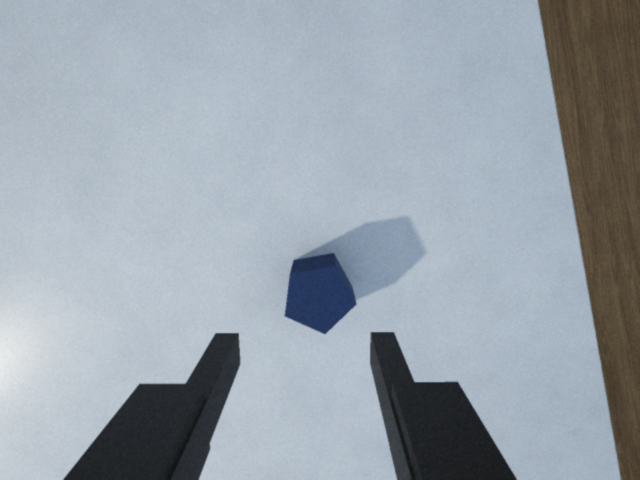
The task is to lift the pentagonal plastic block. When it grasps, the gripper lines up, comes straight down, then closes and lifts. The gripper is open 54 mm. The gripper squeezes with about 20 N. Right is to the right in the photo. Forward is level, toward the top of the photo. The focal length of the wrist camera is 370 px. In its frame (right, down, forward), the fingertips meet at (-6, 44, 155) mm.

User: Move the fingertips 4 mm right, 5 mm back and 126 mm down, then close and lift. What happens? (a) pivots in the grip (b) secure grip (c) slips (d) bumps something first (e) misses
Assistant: b

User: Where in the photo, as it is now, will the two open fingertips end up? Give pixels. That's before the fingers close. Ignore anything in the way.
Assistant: (281, 268) and (353, 268)

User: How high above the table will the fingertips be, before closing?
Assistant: 22 mm
